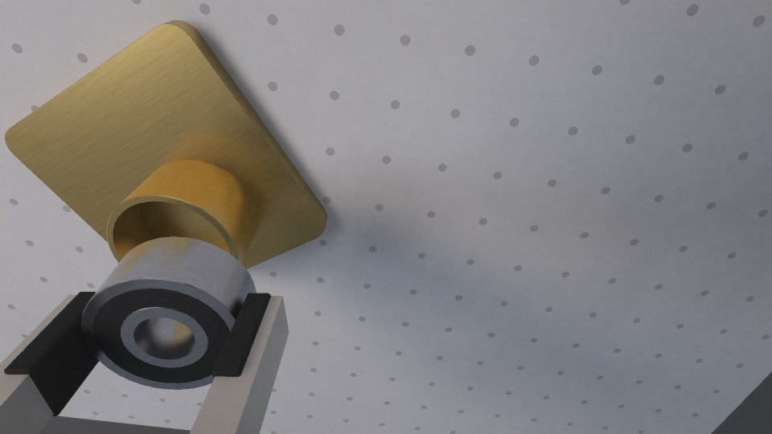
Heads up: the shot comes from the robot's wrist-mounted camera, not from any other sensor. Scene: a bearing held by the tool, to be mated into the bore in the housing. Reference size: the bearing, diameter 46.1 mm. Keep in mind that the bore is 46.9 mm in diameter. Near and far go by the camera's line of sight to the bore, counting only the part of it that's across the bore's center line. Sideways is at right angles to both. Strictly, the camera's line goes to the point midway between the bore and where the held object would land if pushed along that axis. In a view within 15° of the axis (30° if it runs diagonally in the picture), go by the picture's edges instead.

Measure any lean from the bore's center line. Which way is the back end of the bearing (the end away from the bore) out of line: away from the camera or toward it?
Toward it

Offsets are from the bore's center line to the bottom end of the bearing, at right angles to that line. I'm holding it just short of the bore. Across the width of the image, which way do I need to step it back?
To the left.

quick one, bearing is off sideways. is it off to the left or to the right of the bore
to the right

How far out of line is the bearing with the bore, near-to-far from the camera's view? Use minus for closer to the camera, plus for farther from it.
-15 mm

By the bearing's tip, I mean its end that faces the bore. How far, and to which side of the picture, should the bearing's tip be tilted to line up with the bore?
3° to the right
